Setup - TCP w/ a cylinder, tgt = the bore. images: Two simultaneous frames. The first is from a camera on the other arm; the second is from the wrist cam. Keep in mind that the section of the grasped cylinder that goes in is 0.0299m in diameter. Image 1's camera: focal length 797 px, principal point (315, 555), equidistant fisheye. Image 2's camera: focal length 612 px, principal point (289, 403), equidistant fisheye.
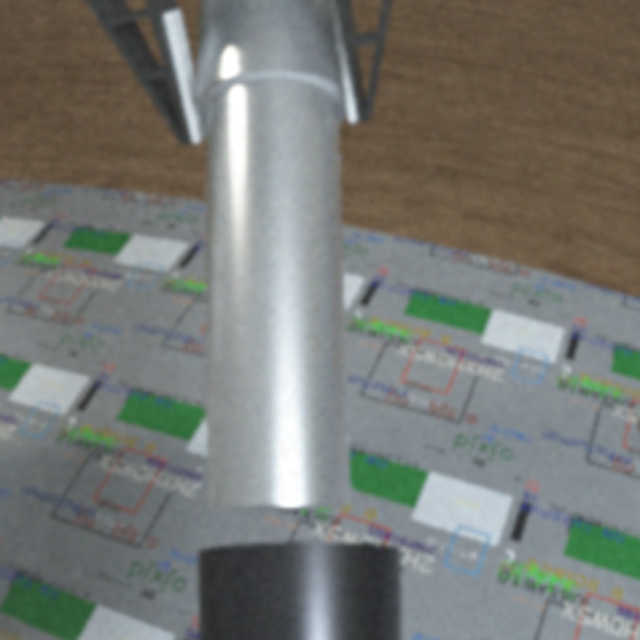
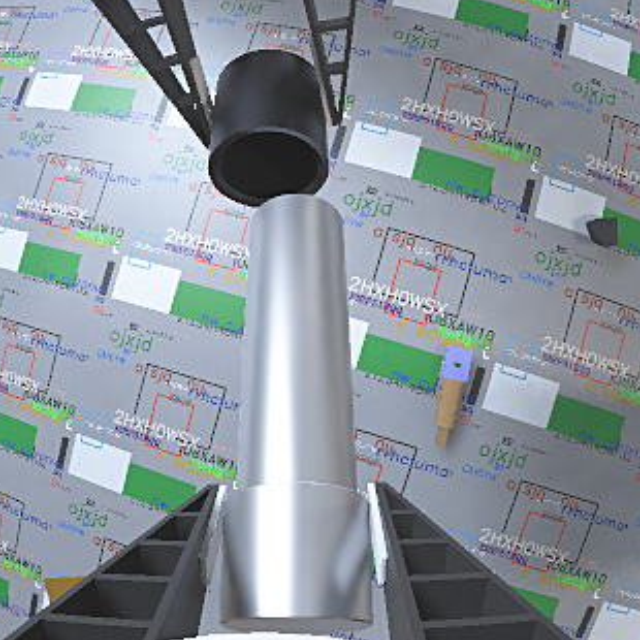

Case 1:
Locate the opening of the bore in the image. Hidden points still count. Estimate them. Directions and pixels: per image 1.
(299, 551)
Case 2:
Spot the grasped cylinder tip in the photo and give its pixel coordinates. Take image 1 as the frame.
(279, 507)
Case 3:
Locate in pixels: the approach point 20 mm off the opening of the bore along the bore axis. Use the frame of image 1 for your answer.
(298, 445)
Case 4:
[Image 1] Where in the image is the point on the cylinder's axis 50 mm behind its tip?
(274, 276)
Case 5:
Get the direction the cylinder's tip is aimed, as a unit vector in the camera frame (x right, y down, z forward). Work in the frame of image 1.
[0.02, 1.00, 0.03]
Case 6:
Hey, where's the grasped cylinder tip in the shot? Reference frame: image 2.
(296, 227)
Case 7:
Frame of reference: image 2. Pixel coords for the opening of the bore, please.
(268, 170)
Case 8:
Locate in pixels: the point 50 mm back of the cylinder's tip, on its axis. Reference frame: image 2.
(296, 359)
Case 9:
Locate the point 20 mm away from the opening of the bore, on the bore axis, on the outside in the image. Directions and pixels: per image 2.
(267, 219)
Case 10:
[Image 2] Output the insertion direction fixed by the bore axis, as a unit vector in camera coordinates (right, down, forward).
[-0.01, -0.93, 0.37]
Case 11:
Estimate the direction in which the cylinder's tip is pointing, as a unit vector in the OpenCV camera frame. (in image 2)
[0.01, -0.89, 0.46]
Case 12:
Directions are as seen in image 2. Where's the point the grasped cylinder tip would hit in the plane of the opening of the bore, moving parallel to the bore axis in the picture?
(296, 202)
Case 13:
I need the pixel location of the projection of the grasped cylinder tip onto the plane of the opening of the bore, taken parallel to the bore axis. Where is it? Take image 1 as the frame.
(279, 558)
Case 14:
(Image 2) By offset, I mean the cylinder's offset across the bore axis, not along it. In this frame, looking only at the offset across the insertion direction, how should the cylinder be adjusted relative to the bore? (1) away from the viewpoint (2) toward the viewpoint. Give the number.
2
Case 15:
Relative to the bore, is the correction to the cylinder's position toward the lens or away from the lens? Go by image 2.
Toward the lens
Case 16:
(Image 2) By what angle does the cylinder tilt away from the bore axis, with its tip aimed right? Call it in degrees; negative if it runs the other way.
1
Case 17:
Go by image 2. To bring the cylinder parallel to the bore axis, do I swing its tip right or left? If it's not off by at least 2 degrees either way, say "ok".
ok
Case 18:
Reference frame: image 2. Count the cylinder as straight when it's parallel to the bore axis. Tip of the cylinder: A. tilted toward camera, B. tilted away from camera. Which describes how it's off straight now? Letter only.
B
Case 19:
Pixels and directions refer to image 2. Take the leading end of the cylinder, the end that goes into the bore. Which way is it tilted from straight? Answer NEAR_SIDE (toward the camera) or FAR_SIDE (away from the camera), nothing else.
FAR_SIDE
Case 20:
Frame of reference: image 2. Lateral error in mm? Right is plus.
9 mm
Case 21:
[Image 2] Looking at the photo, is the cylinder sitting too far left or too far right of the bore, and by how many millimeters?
Too far right, 9 mm
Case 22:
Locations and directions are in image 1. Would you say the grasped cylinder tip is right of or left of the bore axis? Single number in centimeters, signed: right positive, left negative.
-0.4
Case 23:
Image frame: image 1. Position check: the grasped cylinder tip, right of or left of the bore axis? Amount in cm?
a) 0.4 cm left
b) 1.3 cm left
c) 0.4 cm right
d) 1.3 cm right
a
